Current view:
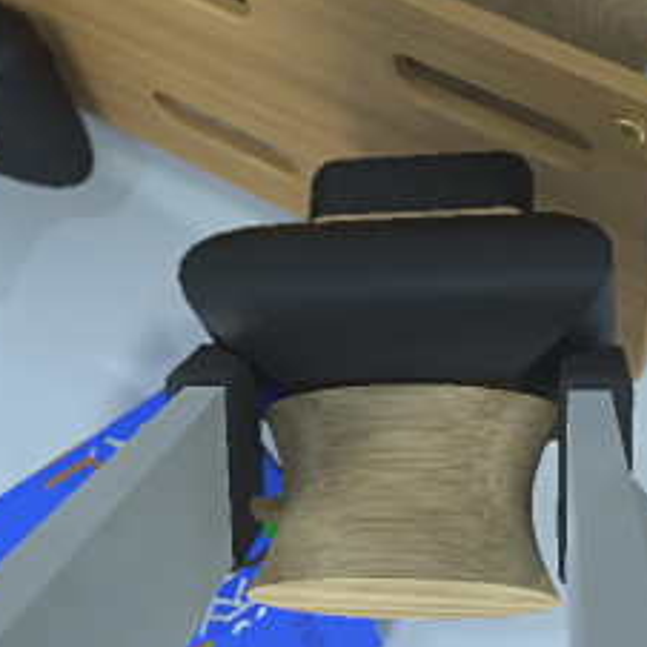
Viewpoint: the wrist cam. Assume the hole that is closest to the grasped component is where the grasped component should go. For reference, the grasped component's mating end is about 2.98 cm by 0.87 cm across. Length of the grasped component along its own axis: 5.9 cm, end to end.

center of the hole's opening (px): [488, 114]
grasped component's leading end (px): [421, 172]
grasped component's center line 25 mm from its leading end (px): [413, 339]
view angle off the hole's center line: 62°
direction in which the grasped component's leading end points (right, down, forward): [0.07, -0.90, 0.42]
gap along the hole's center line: 8.7 mm
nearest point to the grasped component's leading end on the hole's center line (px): [454, 164]
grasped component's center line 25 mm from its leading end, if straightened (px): [322, 319]
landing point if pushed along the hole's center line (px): [454, 123]

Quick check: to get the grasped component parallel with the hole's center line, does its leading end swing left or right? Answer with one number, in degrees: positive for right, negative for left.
26

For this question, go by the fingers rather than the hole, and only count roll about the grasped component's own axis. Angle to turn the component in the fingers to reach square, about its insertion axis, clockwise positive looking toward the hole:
+4°

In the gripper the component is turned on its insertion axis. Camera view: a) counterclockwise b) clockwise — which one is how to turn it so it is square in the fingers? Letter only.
b

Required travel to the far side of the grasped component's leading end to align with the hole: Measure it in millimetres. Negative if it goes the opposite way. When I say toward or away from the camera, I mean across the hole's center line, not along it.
-7.4

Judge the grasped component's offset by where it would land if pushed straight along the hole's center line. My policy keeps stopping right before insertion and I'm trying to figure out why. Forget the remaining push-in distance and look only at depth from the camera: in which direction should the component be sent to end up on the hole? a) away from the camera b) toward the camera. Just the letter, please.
b

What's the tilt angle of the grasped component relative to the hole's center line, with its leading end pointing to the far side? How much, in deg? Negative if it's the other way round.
12

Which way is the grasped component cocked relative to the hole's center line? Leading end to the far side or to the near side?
far side

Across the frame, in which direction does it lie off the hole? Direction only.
left

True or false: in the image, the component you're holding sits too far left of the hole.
True

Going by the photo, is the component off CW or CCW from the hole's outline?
It's off 4° CCW.
